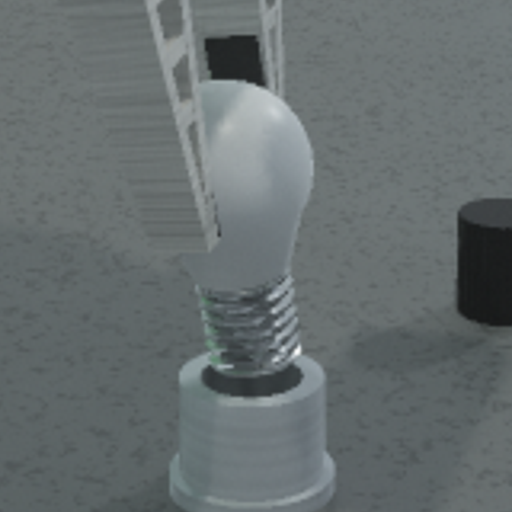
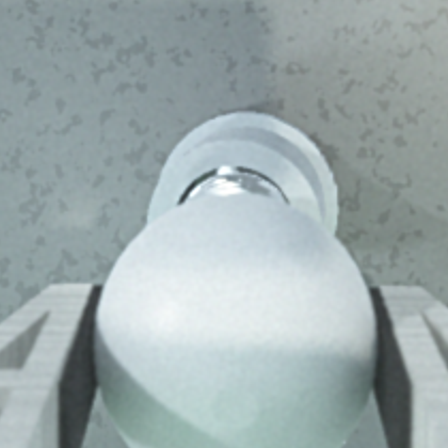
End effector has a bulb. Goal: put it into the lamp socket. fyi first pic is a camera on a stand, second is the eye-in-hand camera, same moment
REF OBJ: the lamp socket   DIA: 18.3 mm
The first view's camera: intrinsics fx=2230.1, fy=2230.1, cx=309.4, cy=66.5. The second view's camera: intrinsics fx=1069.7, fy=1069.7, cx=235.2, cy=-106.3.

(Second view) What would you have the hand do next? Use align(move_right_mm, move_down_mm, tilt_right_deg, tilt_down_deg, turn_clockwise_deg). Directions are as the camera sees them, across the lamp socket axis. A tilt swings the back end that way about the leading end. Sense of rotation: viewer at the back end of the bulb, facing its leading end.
align(-0.8, 1.1, -6, -7, 0)
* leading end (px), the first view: (256, 356)
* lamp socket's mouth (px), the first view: (251, 375)
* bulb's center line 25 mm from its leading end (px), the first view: (234, 227)
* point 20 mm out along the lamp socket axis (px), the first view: (251, 270)
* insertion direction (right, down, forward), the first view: [0.00, 0.96, 0.28]
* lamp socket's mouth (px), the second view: (233, 229)
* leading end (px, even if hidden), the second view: (236, 228)
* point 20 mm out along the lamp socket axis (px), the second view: (216, 262)
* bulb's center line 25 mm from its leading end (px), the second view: (235, 298)
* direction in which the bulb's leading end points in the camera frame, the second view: [0.00, -0.02, 1.00]
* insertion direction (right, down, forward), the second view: [0.11, 0.10, 0.99]
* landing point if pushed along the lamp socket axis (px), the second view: (239, 222)
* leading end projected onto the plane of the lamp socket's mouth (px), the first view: (256, 378)
